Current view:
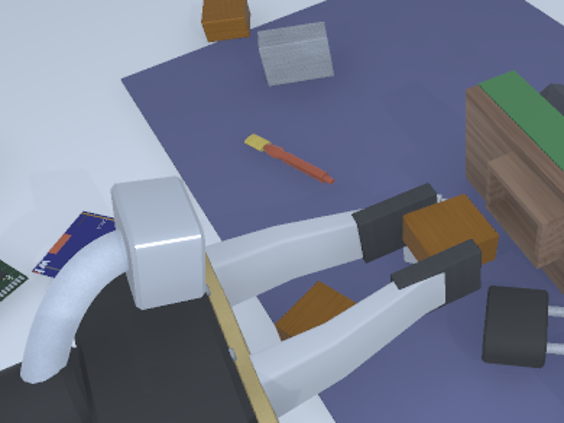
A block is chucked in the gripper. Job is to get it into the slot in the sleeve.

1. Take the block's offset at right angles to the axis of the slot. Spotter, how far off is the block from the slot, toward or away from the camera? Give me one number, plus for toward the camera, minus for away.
-8 mm
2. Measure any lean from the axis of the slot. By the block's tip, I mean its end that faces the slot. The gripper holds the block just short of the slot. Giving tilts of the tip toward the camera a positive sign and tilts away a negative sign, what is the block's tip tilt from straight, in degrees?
-4°
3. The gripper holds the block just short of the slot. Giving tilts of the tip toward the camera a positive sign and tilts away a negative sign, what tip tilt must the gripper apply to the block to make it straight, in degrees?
+4°
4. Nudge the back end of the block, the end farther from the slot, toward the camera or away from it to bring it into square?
Away from it
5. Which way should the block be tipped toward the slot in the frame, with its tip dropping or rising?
rising
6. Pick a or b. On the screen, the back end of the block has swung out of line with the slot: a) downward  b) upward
b
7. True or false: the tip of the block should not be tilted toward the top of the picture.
False
